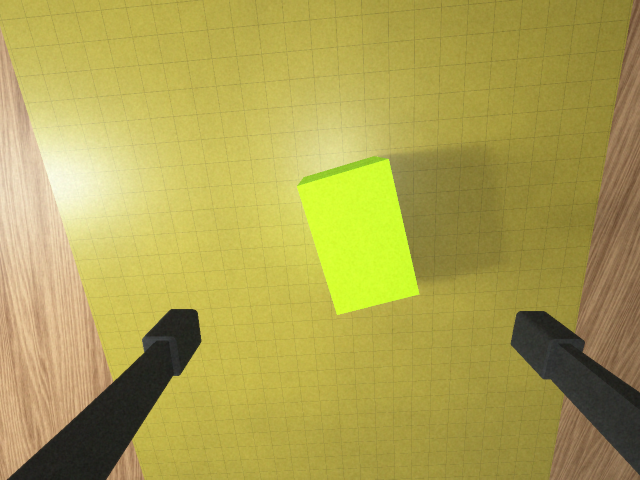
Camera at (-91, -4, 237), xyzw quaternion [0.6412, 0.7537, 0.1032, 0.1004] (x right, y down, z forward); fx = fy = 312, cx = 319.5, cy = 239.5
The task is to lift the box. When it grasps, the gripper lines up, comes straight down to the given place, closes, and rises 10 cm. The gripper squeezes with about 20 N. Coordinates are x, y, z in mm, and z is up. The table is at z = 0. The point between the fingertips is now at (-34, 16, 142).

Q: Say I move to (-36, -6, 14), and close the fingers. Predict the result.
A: A finger hits the box on the way in.

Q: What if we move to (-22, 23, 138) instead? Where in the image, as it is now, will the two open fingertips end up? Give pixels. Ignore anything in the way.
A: (222, 351) and (516, 354)

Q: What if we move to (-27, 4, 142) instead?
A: (166, 336) and (474, 338)

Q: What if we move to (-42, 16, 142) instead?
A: (201, 305) and (520, 307)
